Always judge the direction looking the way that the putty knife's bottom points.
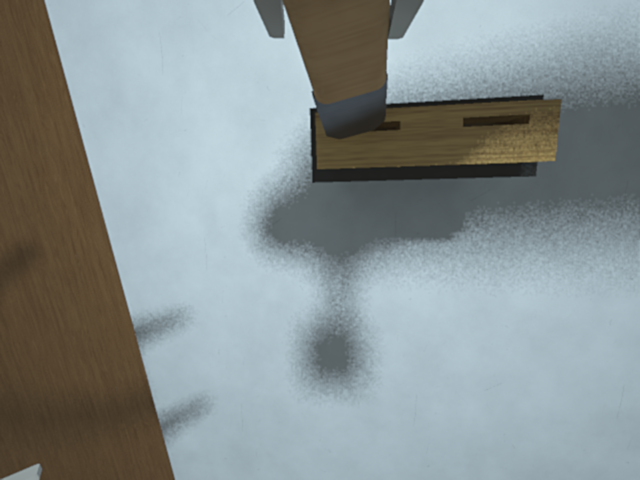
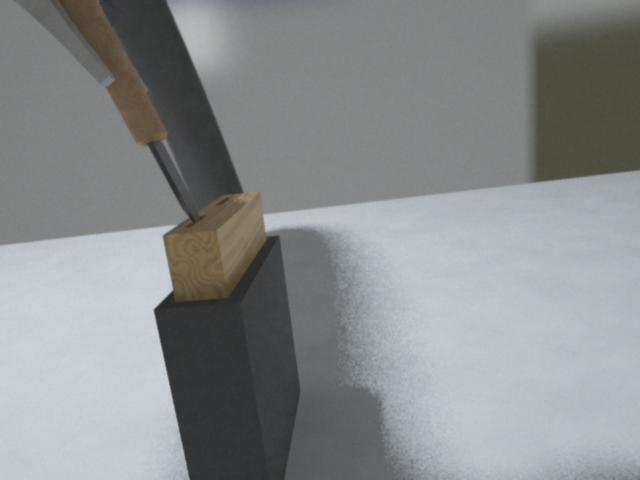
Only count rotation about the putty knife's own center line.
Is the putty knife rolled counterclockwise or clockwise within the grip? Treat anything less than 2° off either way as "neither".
Counterclockwise
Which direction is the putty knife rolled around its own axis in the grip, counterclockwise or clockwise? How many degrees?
Counterclockwise, 12.1°
